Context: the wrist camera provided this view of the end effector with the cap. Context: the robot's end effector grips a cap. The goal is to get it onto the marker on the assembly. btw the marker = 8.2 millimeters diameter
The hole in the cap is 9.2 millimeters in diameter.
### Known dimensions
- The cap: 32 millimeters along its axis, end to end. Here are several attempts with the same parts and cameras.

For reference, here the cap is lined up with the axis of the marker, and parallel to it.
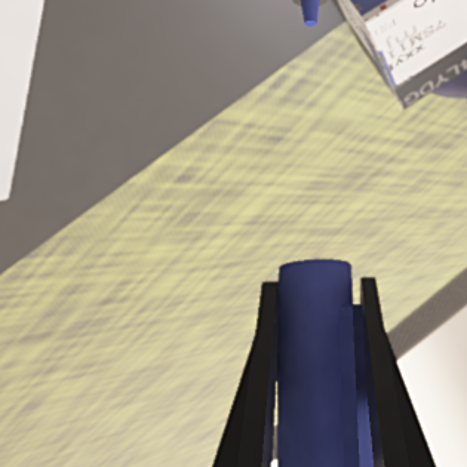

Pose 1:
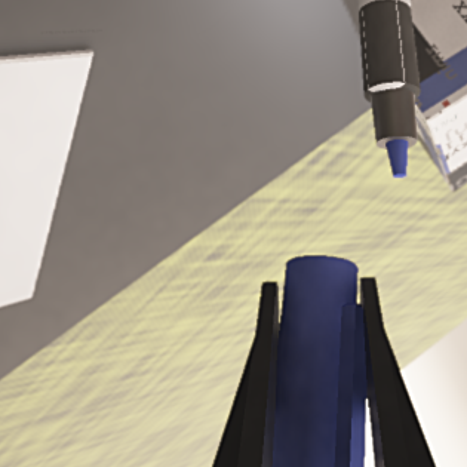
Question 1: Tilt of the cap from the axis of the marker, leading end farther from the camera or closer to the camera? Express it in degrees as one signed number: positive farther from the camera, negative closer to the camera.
5
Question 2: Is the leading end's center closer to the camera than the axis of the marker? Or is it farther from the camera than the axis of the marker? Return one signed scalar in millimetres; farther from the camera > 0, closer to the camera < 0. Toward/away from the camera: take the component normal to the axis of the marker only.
0.0
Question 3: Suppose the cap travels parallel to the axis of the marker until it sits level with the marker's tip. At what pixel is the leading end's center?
(320, 180)

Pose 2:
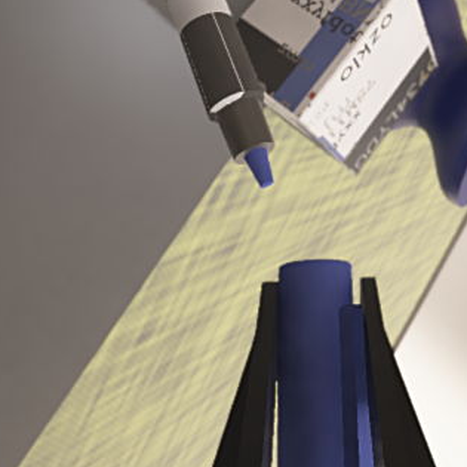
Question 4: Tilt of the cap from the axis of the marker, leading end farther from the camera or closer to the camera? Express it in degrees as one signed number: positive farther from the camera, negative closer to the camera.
-1
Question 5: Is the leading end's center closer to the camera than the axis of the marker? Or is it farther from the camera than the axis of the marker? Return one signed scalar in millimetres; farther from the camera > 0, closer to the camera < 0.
3.3
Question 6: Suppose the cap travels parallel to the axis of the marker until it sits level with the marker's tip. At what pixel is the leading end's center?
(282, 183)

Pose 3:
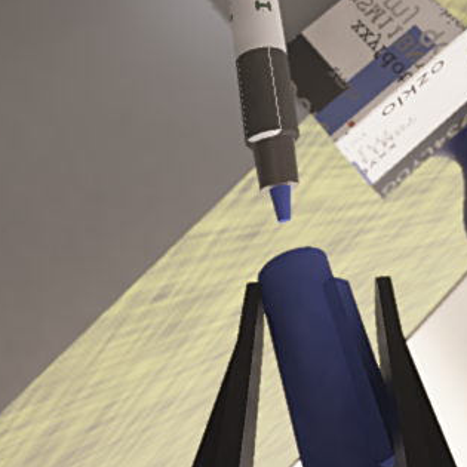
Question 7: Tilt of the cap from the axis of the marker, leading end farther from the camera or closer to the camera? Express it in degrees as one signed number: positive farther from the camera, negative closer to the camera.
18
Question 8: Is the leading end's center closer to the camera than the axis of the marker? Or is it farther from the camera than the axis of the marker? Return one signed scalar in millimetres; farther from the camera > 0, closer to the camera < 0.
-7.8
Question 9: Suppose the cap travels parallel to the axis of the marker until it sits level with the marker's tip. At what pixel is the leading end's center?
(283, 210)

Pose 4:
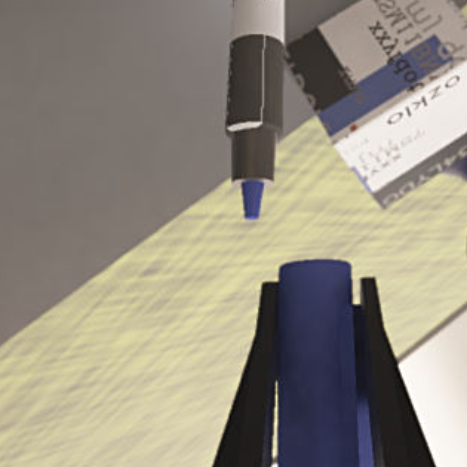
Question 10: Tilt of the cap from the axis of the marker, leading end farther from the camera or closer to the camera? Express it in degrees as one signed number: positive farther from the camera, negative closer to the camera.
0
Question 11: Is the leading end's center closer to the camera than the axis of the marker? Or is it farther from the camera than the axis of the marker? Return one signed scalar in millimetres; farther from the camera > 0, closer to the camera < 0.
-3.4
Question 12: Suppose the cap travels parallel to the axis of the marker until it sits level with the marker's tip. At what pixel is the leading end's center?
(314, 212)

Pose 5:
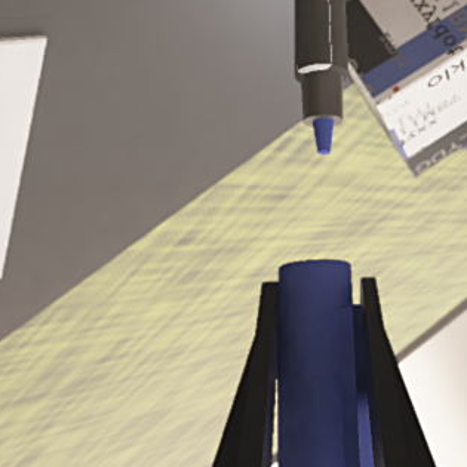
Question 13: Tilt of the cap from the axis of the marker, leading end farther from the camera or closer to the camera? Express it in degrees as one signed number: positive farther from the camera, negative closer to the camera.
0
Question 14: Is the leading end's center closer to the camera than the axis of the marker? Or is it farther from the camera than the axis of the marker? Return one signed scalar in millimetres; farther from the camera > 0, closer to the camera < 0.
-3.5
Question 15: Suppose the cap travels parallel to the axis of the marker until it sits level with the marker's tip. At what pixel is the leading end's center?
(312, 146)

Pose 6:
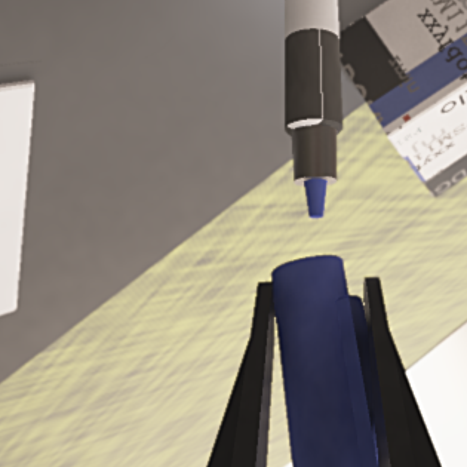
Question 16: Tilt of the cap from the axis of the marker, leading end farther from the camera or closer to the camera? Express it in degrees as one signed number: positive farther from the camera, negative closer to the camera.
5
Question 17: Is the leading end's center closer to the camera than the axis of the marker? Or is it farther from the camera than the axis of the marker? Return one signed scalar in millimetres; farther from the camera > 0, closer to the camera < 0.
-0.1
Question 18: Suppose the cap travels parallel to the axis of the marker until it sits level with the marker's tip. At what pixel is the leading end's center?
(306, 217)
